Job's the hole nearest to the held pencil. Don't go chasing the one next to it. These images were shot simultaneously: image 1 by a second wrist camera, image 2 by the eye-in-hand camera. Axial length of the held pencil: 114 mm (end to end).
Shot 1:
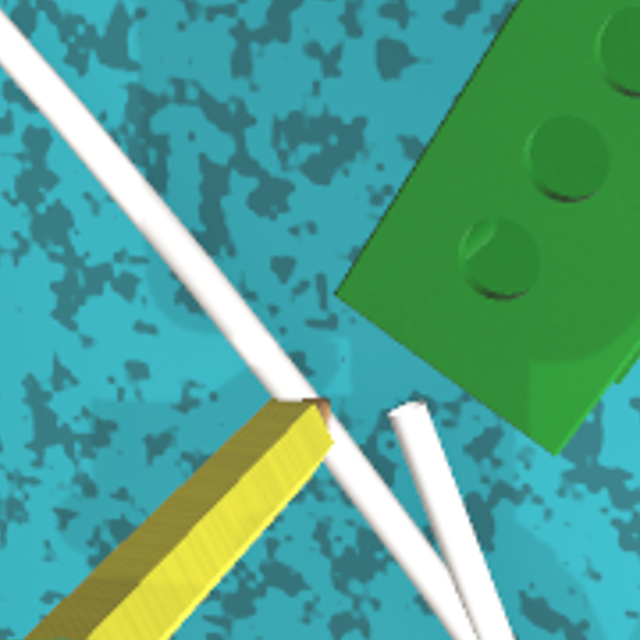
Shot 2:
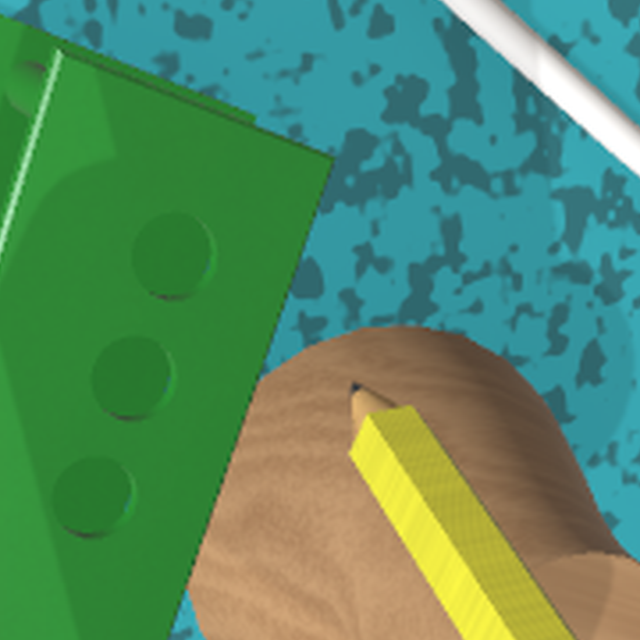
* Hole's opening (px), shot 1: (498, 259)
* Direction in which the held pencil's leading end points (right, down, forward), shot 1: [0.37, -0.36, 0.86]
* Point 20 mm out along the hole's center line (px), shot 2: (249, 309)
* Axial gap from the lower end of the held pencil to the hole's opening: 42.4 mm
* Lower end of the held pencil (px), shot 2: (354, 386)
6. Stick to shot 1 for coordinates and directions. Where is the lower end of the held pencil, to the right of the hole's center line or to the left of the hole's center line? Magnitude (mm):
Left, 0.6 mm
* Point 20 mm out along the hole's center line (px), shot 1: (426, 326)
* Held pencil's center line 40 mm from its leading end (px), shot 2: (508, 620)
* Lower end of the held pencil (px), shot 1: (326, 400)
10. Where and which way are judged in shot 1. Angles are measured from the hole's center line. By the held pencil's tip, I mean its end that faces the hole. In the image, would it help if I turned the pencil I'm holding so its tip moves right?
Yes
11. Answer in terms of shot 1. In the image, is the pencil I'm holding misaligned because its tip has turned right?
No
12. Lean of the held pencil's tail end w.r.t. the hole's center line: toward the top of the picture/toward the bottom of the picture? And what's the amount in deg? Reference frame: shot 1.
Up, 7 deg
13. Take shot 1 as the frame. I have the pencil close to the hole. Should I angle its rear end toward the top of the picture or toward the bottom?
Bottom
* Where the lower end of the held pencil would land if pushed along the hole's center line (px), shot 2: (182, 265)
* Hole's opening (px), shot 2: (175, 256)
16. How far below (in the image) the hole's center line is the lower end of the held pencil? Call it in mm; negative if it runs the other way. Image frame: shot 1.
-0.9
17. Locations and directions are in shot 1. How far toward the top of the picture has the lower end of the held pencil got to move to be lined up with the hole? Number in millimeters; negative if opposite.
-0.9
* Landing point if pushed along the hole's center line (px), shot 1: (494, 250)
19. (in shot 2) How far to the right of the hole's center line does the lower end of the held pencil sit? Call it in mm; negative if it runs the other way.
0.6
